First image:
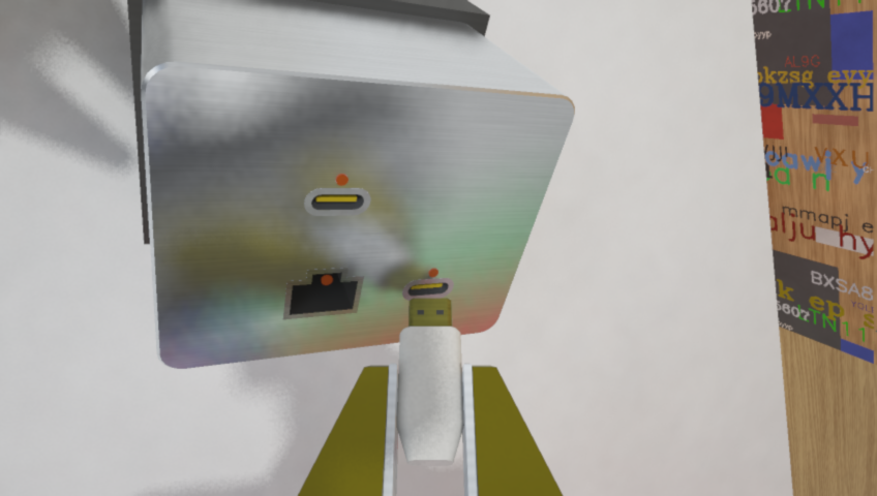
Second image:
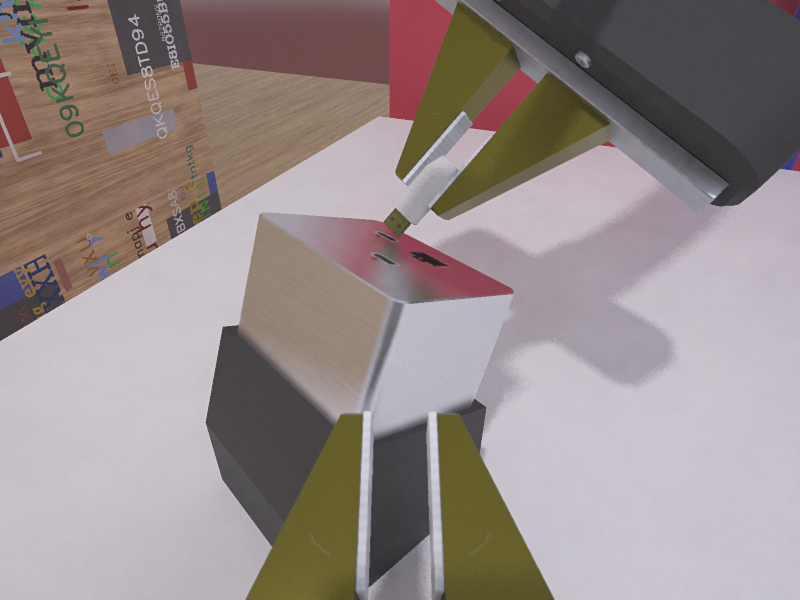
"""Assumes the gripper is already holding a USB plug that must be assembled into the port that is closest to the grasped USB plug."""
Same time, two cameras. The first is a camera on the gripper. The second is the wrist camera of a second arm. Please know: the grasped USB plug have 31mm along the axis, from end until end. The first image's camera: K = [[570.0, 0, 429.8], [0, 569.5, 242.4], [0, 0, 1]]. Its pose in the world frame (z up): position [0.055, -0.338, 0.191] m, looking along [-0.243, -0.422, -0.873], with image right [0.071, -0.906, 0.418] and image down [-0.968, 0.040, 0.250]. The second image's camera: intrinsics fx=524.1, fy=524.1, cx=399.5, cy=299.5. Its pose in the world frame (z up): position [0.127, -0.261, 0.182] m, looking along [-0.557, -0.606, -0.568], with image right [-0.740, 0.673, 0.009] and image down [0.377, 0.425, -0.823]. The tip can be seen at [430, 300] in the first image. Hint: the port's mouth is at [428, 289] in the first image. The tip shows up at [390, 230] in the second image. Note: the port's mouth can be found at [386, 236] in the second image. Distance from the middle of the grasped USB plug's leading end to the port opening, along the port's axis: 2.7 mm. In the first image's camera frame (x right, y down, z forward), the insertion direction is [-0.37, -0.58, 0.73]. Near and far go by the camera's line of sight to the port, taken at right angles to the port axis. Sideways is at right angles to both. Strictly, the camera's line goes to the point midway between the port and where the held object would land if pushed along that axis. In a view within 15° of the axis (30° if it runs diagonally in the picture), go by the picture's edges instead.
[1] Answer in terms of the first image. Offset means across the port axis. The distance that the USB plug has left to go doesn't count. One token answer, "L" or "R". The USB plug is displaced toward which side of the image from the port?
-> L
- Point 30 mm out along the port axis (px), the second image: [410, 151]
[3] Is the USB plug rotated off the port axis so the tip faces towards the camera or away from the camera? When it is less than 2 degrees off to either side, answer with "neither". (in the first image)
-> Towards
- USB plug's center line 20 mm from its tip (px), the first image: [430, 399]
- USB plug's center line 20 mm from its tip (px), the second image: [429, 186]
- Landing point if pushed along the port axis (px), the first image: [425, 291]
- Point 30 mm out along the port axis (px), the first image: [497, 409]
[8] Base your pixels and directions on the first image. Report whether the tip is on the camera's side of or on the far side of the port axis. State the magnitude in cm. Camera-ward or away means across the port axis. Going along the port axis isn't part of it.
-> 0.02 cm to the far side
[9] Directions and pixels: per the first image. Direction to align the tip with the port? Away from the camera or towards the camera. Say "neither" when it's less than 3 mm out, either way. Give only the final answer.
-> neither
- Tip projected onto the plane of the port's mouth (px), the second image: [388, 237]
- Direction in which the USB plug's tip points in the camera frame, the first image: [0.00, -0.79, 0.61]
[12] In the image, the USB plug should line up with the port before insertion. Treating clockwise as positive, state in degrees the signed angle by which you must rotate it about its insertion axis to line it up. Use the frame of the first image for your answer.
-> +16°
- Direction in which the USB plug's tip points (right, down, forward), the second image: [-0.66, 0.71, 0.24]
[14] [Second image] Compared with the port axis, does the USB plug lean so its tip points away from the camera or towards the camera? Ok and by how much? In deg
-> 2 degrees towards
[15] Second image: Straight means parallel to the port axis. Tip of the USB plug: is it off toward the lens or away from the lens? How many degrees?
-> Toward the lens, 2°
